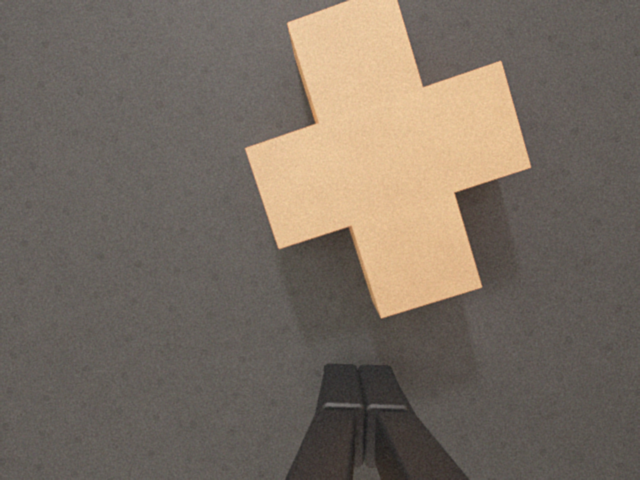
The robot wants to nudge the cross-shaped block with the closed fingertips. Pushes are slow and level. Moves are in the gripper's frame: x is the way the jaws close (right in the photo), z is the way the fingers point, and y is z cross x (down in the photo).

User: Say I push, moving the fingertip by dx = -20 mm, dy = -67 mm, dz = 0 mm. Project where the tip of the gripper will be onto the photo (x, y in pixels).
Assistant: (297, 179)

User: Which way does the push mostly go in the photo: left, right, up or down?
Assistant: up

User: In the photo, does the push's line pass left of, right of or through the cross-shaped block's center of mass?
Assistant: Left of it

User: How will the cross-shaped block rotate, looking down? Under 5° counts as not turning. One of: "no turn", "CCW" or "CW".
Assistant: CW
